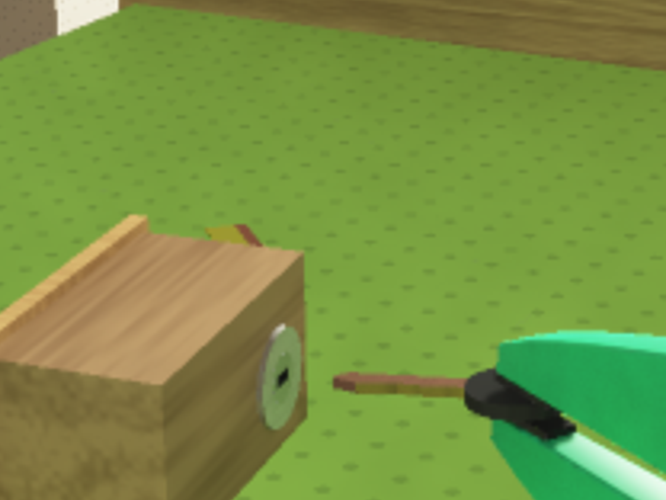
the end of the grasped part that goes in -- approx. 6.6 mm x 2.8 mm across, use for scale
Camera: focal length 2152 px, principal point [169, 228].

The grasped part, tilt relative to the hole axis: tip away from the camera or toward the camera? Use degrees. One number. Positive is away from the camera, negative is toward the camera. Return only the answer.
-3

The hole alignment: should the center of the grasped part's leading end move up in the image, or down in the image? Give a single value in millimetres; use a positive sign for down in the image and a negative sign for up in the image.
0.9

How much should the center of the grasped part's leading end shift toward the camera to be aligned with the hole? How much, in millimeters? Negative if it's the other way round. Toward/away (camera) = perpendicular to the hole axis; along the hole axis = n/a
9.7

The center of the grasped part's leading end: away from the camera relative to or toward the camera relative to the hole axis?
away

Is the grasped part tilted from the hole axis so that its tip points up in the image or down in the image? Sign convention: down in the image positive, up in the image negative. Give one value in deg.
5

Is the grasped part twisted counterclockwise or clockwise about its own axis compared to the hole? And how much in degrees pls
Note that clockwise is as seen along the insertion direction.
Hard to tell from this view: somewhere between 46 deg clockwise and 7 deg counterclockwise. A closer look or another angle would help.

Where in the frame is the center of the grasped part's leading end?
[334, 381]

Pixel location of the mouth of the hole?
[282, 378]

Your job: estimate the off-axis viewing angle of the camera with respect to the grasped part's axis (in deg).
74

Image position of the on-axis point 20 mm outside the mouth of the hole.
[362, 390]

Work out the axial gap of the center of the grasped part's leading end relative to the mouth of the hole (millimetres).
9.4

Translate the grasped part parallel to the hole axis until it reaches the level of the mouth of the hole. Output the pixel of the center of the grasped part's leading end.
[297, 376]

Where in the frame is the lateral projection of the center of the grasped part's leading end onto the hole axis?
[320, 383]
